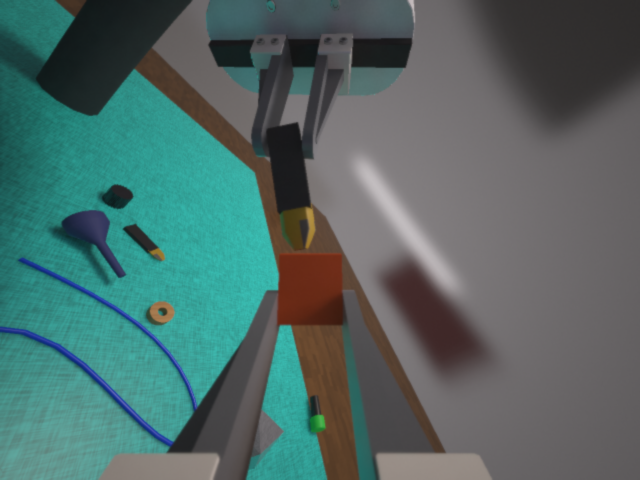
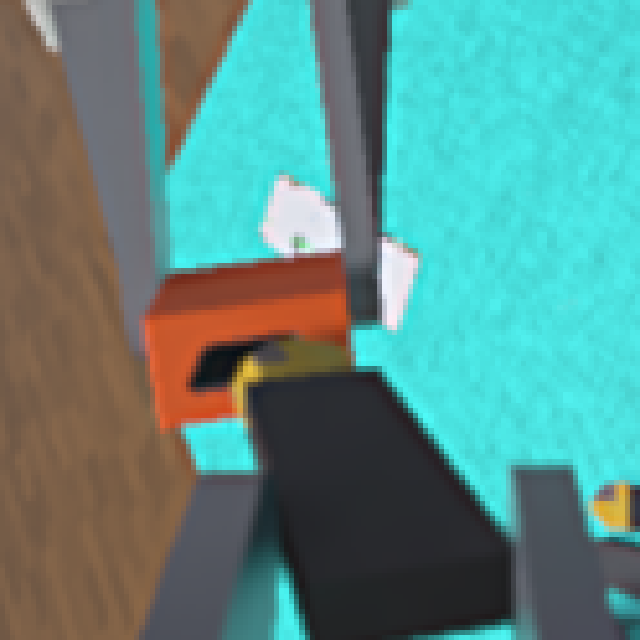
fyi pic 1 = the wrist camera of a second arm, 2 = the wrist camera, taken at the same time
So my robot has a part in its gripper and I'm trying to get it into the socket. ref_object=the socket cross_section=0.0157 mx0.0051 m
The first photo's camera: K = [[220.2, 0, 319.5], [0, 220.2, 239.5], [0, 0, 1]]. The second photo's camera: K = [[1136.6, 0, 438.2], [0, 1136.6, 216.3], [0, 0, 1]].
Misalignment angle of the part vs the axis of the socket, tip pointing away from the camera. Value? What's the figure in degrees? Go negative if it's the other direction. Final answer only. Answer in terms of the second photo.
-1
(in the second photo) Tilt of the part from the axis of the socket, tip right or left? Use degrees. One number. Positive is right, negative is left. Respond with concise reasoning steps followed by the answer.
Tip at [286, 346]
50 mm back along its center line: [383, 537]
If it were straight, that would be at [278, 527]
The difference has a component of 106.9 px right
At about 12.63 px/mm, that's 106.9 / 12.63 = 8.5 mm
Its rear end leans asin(8.5 / 50) = 10° that way, so its tip points left
Answer: -10
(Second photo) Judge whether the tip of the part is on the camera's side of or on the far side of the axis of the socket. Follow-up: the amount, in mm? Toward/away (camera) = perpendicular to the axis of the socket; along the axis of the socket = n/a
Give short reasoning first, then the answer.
The second photo: tip at [286, 346], socket at [253, 361]
The first photo: tip at [300, 249], socket at [311, 255]
Let g be the gap along the axis, d the offset away from the second photo's camera, and s the offset to the right in the second photo
s ≈ 3.8 mm
In the second photo it looks -2.2 mm out along the axis: 0.3 g + 0.95 d - 0.04 s = -2.2
In the first photo it looks 2.7 mm out along the axis: 0.99 g - 0.11 d - 0.03 s = 2.7
Solving: g = 2.5 mm, d = -2.9 mm
Answer: 2.9 mm to the camera's side
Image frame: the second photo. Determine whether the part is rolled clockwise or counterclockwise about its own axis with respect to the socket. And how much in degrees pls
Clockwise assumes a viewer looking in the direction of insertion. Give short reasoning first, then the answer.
Across its tip, its midline runs from [262, 349] to [311, 344]
Matched to the socket, that would run from [262, 351] to [310, 342]
So it's rolled about 5° clockwise
Answer: 5° clockwise
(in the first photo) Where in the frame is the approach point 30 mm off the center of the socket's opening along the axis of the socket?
[311, 190]
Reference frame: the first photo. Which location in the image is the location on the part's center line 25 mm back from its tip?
[293, 195]
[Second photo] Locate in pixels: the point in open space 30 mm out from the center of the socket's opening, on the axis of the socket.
[241, 452]
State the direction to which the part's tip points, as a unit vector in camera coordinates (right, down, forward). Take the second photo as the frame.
[-0.28, -0.20, 0.94]
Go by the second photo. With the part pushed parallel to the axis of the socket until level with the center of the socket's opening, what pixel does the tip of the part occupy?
[287, 341]
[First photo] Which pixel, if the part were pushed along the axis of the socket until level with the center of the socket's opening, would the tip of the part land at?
[300, 255]
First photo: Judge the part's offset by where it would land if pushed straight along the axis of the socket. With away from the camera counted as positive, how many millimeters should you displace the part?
1.7 mm
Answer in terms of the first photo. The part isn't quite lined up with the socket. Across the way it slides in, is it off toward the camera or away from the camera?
toward
